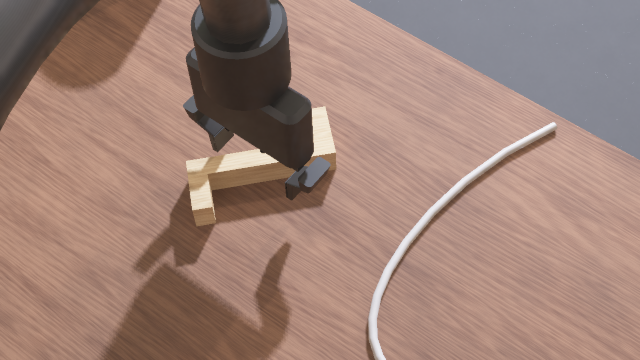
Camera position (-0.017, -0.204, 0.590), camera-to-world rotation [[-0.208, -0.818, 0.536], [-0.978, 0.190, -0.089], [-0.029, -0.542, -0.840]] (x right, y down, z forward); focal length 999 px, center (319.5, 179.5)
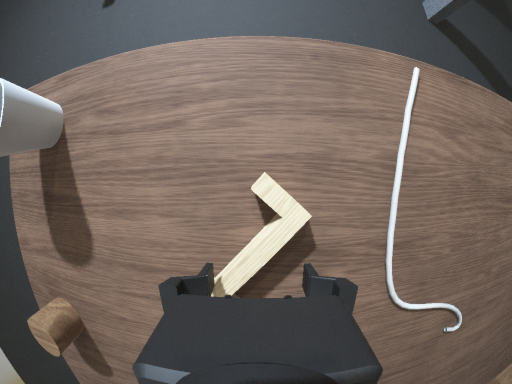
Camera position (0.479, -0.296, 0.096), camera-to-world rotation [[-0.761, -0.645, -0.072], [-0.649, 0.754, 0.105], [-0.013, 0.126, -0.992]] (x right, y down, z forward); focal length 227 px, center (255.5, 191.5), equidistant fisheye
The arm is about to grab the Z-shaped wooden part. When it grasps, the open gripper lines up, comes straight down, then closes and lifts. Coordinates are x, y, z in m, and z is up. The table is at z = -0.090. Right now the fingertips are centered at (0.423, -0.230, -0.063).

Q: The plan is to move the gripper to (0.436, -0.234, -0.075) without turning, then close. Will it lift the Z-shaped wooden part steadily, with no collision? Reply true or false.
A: true

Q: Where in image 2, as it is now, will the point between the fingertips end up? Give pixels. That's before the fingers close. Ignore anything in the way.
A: (248, 256)

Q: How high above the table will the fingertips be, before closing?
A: 0.015 m
